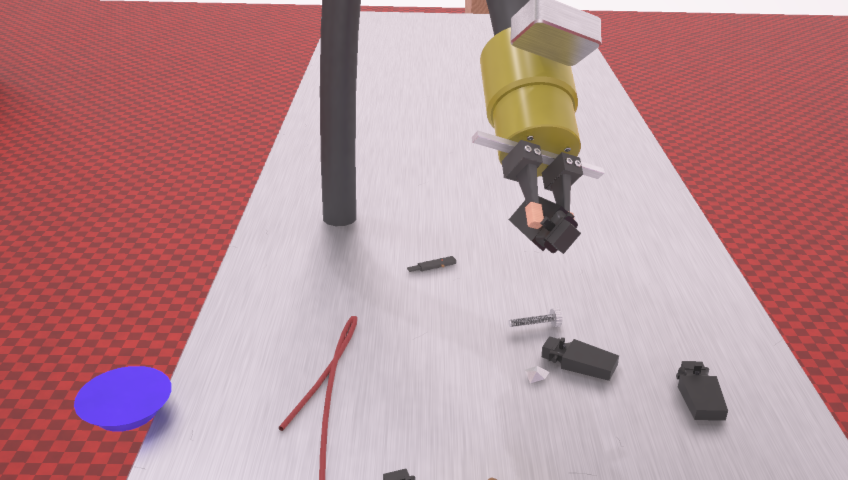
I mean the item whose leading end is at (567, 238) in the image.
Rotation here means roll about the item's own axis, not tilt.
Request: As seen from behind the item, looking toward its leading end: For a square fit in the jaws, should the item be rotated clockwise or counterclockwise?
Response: clockwise
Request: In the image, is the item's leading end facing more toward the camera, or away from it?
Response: toward
